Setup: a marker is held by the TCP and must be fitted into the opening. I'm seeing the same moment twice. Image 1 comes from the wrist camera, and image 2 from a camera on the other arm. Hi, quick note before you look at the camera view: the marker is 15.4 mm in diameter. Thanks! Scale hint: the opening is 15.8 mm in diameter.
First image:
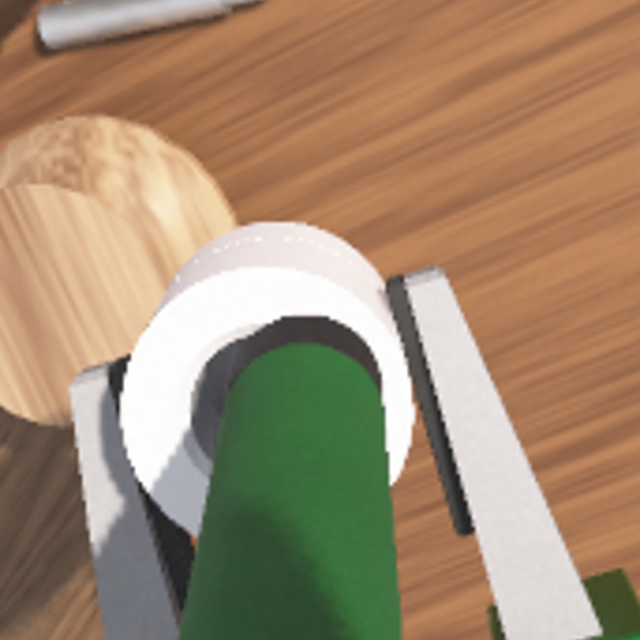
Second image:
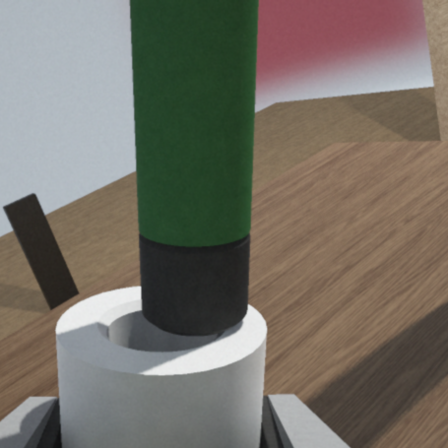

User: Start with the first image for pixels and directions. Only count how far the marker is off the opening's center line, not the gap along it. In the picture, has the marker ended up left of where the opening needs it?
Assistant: No
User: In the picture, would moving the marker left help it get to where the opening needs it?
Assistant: Yes
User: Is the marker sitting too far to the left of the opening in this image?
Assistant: No
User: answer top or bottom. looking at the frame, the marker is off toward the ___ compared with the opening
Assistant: top
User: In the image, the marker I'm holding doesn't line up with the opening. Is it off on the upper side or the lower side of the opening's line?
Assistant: upper
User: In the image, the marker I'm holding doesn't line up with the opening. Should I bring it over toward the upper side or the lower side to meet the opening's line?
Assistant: lower
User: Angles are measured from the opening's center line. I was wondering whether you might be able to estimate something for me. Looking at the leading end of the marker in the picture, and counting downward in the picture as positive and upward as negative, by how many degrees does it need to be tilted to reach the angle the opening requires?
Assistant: +4°
